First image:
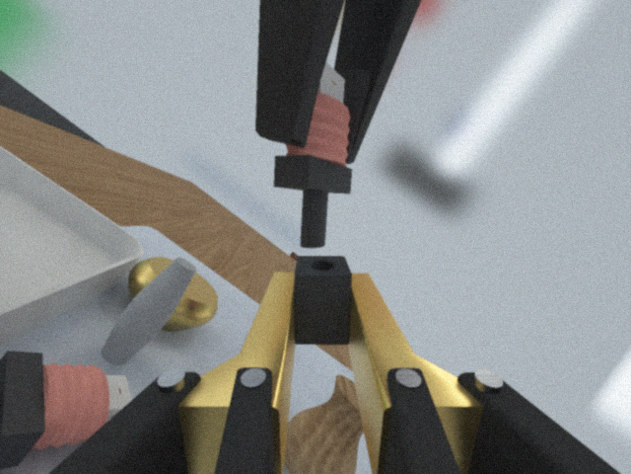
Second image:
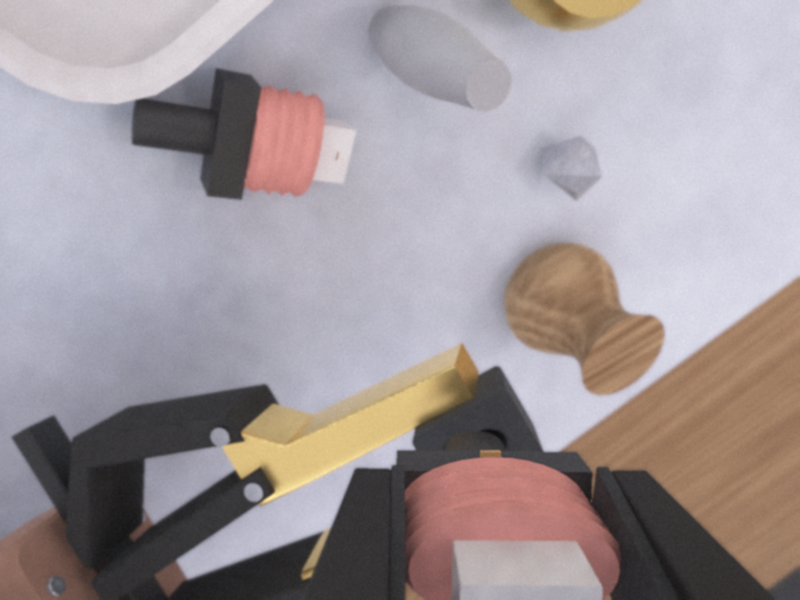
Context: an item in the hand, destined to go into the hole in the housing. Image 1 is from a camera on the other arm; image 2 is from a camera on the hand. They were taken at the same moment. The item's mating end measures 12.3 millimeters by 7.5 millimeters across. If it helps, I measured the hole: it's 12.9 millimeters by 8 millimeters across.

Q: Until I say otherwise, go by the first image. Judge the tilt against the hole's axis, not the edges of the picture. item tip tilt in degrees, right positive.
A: -3

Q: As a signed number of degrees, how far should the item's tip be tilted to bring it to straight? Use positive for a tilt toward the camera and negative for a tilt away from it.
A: -4°

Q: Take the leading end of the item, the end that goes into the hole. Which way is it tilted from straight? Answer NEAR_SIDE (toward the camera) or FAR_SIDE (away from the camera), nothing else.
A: NEAR_SIDE

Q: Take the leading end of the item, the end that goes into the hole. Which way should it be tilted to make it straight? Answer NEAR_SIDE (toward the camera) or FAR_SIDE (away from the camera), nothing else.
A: FAR_SIDE

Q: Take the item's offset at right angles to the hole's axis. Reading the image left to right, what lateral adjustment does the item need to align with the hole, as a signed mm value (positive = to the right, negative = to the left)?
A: +3.4 mm
